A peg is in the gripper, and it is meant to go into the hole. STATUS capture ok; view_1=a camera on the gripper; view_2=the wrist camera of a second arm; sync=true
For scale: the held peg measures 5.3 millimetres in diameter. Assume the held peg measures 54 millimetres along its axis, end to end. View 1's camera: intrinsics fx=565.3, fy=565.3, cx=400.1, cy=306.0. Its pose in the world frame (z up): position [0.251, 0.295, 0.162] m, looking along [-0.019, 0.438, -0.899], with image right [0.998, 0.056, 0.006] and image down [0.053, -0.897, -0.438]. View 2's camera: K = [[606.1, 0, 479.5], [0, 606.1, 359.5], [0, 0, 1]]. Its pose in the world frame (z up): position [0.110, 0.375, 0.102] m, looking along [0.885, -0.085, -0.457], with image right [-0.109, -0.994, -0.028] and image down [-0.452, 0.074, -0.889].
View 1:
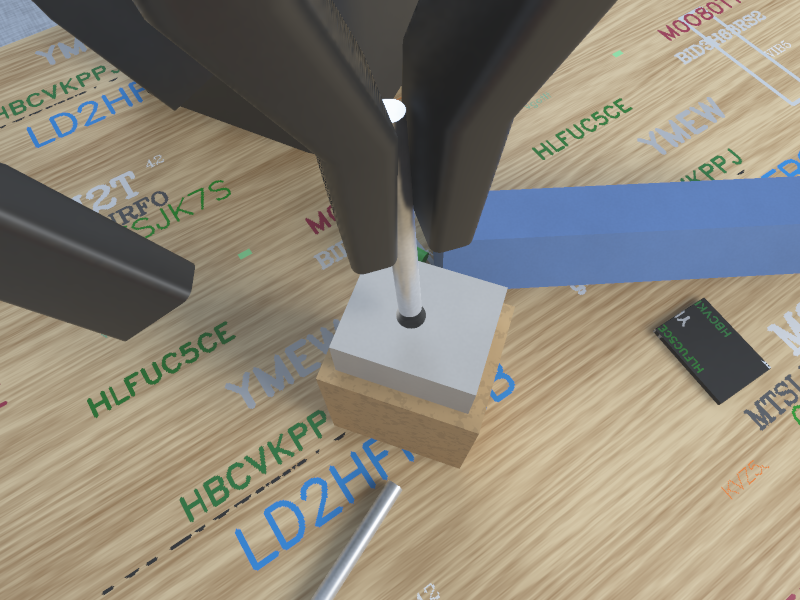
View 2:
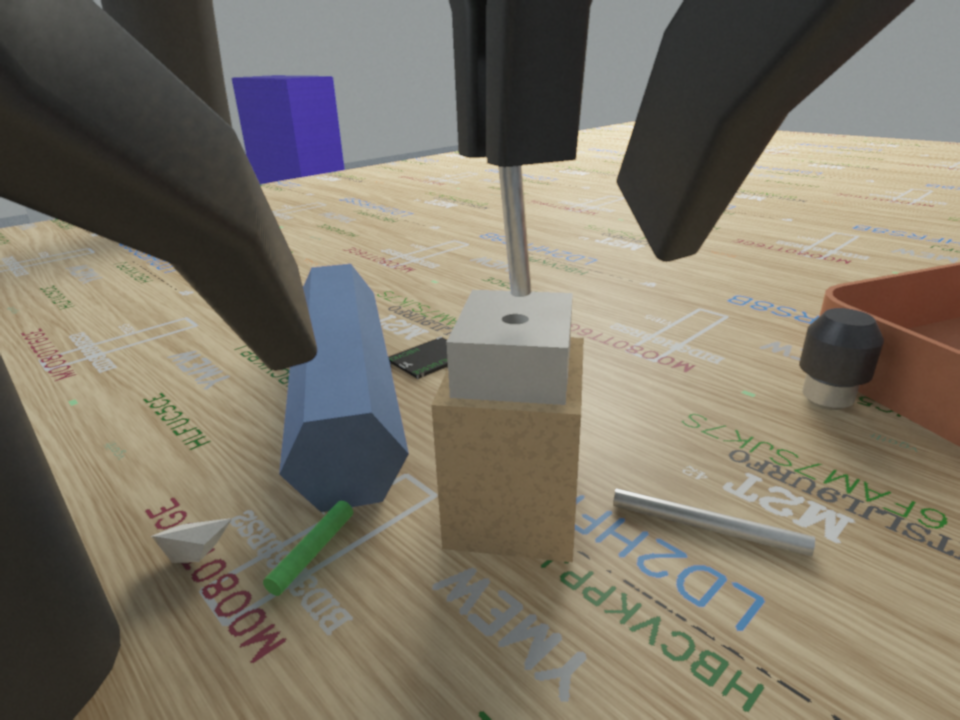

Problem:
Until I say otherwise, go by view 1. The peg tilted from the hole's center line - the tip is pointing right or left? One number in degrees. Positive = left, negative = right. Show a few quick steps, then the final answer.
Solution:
Tip at (409, 307)
50 mm back along its center line: (389, 132)
If it were straight, that would be at (417, 157)
The difference has a component of 29.2 px left
At about 6.74 px/mm, that's 29.2 / 6.74 = 4.3 mm
Its top leans asin(4.3 / 50) = 5° that way, so its tip points right
=> -5
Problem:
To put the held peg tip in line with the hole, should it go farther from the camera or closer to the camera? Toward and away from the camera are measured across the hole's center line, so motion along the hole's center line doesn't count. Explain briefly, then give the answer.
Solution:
View 1: tip at (409, 307), hole at (411, 315)
View 2: tip at (521, 292), hole at (515, 319)
Let g be the gap along the axis, d the offset away from view 1's camera, and s the offset to the right in view 1
s ≈ -0.3 mm
In view 1 it looks 1.8 mm out along the axis: 0.43 g + 0.91 d = 1.8
In view 2 it looks 6.7 mm out along the axis: 0.92 g - 0.06 d + 0.39 s = 6.7
Solving: g = 7.3 mm, d = -1.5 mm
=> Farther
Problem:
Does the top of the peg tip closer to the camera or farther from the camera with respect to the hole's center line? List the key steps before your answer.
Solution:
Tip at (409, 307)
50 mm back along its center line: (389, 132)
If it were straight, that would be at (417, 157)
The difference has a component of 26.0 px farther from the camera
At about 5.22 px/mm, that's 26.0 / 5.22 = 5.0 mm
Its top leans asin(5.0 / 50) = 6° that way, so its tip points closer to the camera
=> Farther
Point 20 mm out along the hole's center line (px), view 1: (413, 273)
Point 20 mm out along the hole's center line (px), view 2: (515, 243)
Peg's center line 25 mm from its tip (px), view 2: (512, 194)
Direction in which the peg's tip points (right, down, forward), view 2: [0.12, 0.83, 0.54]
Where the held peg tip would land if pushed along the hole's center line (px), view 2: (521, 319)
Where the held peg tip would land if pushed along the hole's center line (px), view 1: (409, 320)
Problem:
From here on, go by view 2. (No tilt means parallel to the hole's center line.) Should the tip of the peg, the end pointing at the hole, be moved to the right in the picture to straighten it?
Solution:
No
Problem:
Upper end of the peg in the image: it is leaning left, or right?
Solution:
left
